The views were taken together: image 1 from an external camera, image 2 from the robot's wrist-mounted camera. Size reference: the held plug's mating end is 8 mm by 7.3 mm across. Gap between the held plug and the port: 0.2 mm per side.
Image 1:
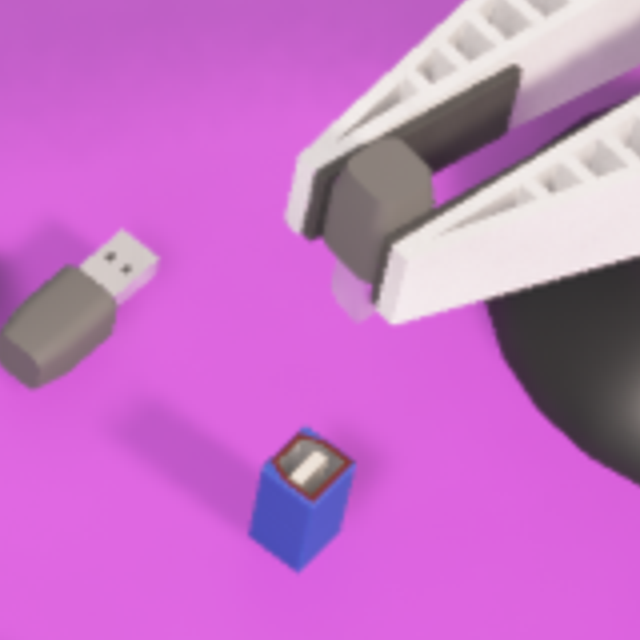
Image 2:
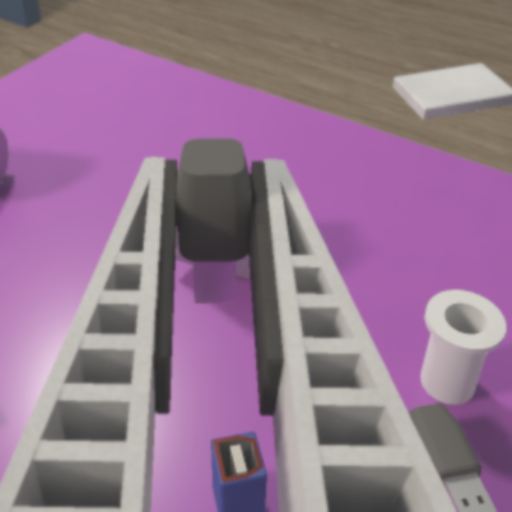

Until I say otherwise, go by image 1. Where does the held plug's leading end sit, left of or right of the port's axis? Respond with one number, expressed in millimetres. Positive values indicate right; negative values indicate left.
2
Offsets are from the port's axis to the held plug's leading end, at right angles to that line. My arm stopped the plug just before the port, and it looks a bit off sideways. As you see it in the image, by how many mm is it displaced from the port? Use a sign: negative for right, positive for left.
-2 mm
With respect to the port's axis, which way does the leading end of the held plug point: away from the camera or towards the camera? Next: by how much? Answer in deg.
1° towards
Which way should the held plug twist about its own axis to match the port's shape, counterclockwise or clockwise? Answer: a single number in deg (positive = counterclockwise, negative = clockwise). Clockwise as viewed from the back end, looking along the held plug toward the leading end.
11
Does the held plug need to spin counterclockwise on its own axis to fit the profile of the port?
yes
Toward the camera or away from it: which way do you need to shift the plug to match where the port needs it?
Away
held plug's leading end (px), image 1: (361, 294)
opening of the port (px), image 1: (309, 464)
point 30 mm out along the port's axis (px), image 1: (332, 357)
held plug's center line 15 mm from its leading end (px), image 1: (375, 233)
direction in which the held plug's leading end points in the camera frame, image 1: [0.00, 0.60, 0.80]
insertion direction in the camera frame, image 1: [0.00, 0.59, 0.81]
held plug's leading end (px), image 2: (214, 287)
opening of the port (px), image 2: (238, 456)
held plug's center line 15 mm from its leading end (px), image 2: (213, 225)
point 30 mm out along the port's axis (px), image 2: (238, 373)
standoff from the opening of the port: 53 mm
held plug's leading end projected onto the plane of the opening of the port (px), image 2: (219, 450)
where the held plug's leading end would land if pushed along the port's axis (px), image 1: (318, 488)
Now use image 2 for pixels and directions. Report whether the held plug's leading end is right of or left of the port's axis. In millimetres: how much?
4 mm left
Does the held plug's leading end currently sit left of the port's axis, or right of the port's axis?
left
